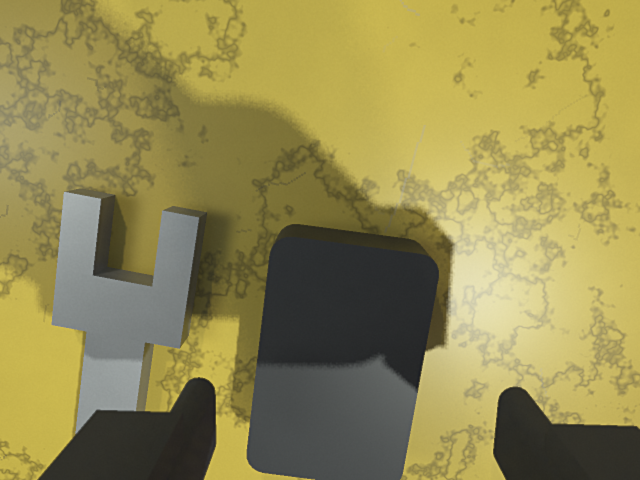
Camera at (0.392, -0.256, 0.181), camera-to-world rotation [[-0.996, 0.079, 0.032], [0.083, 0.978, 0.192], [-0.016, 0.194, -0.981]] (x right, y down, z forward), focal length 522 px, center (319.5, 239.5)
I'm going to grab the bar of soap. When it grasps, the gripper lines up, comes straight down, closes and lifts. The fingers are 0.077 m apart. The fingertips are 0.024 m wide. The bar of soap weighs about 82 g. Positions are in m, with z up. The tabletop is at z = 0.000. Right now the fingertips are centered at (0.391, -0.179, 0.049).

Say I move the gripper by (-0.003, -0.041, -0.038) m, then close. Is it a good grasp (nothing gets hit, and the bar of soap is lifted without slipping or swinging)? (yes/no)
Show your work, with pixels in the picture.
Open fingertips: (233, 244) and (465, 250)
Their height above the table: 0.011 m
Way in: clear.
The fingers overlap it by 0.013 m from their tips.
Width at the pads: 0.052 m
Once gripped, the pads press on it head-on.
Weight: about 82 g
Center of mass: (338, 353), 0.035 m horizontally from the middle of where it's gripped
The pads can hold that.
Answer: yes

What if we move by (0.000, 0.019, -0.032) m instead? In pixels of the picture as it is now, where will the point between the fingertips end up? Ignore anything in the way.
(354, 422)

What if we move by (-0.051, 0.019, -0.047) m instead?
(491, 390)

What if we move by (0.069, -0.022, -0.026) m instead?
(131, 328)

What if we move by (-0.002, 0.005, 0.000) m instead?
(362, 438)

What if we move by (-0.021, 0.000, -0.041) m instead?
(410, 354)

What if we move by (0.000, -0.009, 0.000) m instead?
(353, 393)
